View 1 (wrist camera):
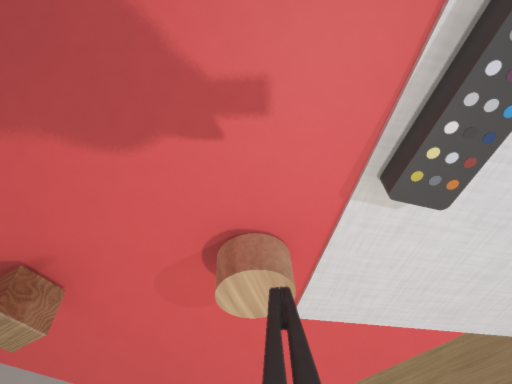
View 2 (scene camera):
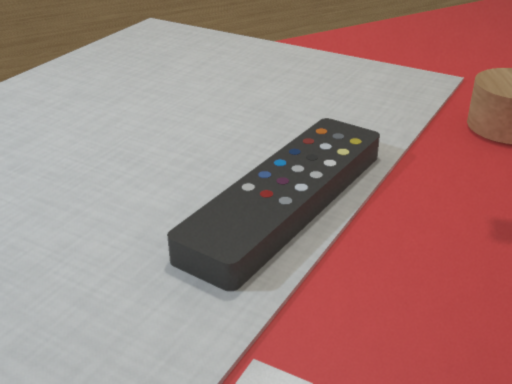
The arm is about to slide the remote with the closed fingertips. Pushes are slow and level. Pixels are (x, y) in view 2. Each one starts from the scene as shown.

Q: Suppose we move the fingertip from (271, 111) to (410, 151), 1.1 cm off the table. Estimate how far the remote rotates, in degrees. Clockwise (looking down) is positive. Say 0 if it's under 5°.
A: 24

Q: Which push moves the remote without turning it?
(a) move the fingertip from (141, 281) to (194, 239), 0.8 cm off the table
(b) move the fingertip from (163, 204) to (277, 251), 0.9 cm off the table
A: (a)

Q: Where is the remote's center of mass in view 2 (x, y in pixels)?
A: (286, 190)
